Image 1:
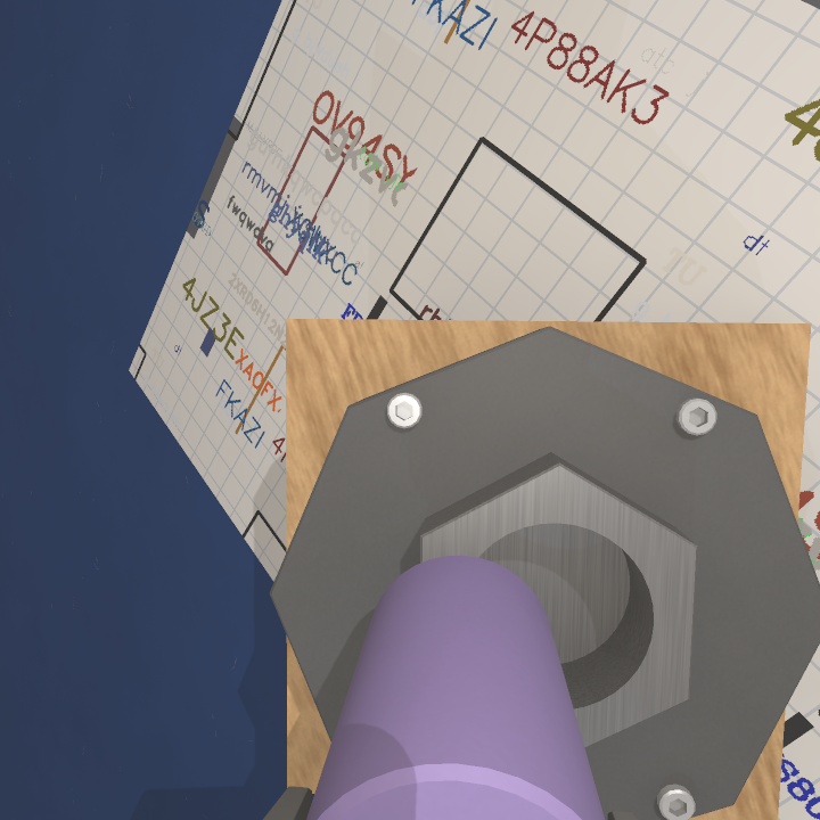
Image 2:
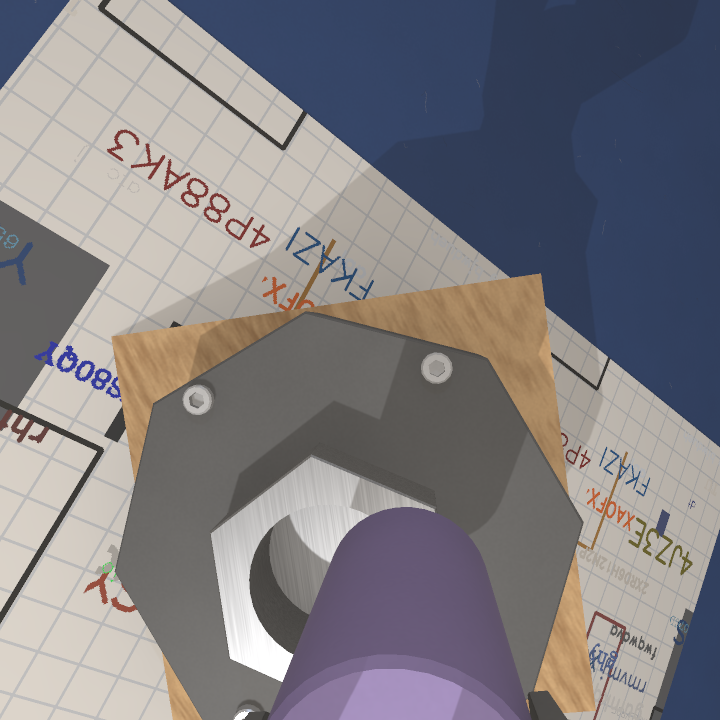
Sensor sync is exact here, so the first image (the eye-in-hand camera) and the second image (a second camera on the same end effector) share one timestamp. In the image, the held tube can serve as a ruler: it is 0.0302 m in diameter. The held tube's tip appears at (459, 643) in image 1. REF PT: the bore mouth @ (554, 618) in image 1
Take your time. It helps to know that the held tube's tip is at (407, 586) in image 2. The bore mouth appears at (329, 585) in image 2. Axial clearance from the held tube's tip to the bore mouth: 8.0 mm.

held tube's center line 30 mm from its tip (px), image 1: (457, 760)
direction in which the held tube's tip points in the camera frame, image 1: [0.08, -0.12, 0.99]
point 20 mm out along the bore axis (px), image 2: (313, 637)
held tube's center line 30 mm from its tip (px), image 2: (403, 676)
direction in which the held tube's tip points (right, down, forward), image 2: [0.10, -0.03, 0.99]
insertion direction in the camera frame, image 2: [0.09, -0.06, 0.99]
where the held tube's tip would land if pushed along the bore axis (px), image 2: (407, 568)
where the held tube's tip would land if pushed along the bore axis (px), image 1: (460, 623)
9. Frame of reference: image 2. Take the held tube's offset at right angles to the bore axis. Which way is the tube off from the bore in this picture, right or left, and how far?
Right, 15.0 mm
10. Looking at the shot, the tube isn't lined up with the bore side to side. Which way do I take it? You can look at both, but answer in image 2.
Left
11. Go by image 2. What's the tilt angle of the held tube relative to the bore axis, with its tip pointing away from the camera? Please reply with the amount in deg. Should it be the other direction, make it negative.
2
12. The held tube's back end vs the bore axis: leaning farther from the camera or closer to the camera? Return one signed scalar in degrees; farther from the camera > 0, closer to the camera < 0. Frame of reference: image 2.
-2
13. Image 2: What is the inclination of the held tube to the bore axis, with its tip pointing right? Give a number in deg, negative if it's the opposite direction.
1
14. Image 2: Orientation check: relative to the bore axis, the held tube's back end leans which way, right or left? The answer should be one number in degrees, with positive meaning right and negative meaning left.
-1
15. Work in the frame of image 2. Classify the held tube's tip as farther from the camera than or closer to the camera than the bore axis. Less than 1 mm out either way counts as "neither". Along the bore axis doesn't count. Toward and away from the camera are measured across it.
closer
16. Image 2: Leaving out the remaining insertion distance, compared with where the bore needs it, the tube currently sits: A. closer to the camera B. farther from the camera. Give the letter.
A
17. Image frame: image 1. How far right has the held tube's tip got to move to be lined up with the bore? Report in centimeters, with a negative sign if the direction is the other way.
1.65
